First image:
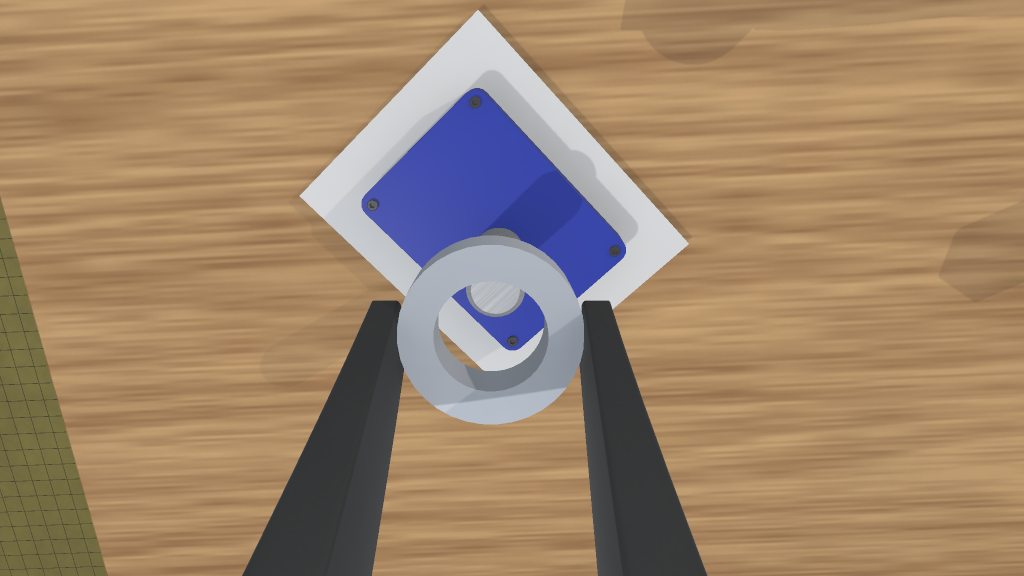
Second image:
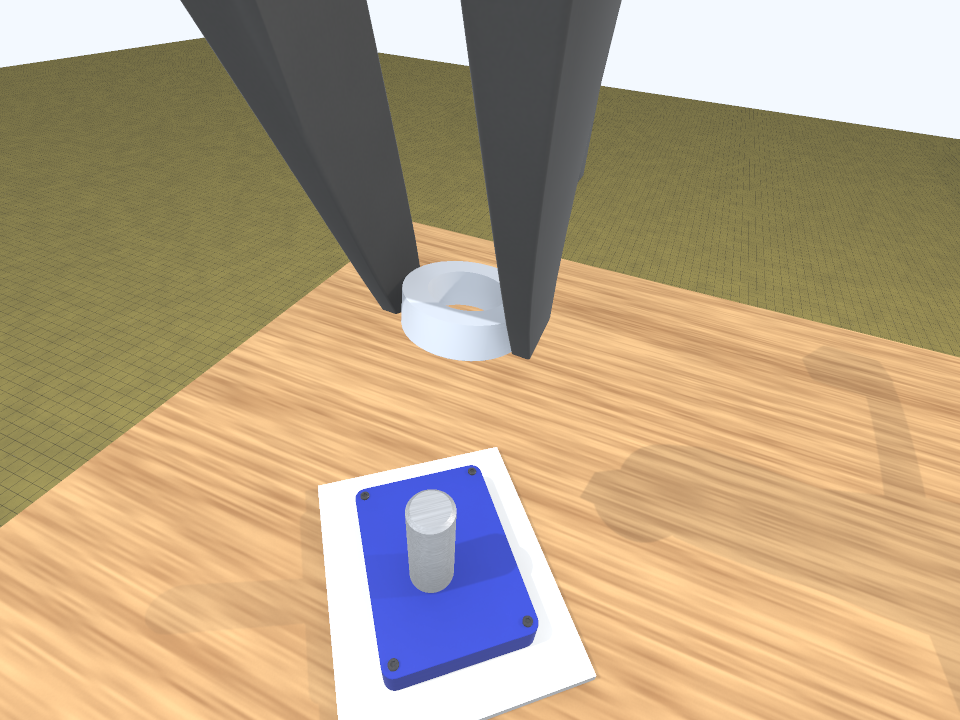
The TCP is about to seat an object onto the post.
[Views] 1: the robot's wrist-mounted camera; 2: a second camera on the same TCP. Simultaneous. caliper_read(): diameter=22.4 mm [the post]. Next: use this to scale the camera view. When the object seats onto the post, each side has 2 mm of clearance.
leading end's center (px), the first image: (491, 321)
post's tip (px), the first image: (495, 290)
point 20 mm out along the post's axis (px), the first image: (493, 309)
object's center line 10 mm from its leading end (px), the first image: (491, 332)
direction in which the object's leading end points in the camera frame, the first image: [-0.02, -0.23, 0.97]
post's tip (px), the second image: (430, 508)
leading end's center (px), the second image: (463, 324)
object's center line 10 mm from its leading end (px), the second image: (466, 299)
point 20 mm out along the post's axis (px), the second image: (430, 480)
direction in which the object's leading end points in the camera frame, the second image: [-0.12, 0.79, 0.60]
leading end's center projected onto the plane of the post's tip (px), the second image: (457, 474)
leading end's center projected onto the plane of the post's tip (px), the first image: (499, 236)
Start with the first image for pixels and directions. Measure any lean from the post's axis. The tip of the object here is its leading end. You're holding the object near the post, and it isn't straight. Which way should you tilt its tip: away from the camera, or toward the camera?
toward
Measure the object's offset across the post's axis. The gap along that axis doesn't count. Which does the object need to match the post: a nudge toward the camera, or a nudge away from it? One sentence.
It needs a nudge away from the camera.
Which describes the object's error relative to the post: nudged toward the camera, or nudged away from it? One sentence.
It's nudged toward the camera.
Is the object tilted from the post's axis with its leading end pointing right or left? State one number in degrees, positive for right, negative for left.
-1
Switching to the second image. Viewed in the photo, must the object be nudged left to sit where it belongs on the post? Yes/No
Yes
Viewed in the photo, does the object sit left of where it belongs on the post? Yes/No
No
